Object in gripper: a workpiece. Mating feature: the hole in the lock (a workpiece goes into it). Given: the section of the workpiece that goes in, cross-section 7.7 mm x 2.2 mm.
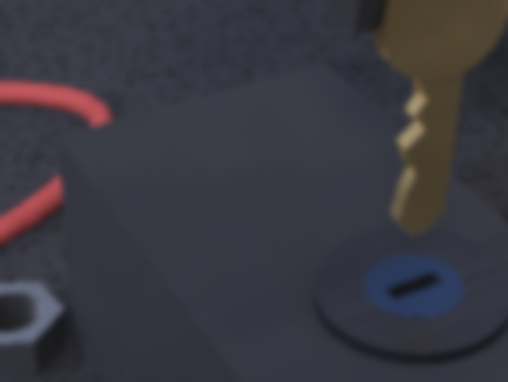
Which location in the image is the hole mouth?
(414, 285)
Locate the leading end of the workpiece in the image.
(413, 231)
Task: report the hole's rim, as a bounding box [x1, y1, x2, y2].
[384, 271, 443, 300]
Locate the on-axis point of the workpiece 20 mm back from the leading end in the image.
(430, 100)
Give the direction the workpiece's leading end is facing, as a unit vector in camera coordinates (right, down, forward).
[-0.09, 0.88, 0.46]
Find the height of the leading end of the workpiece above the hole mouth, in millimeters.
8.4
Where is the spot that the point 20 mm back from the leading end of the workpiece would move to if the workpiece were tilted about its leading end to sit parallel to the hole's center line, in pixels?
(421, 105)
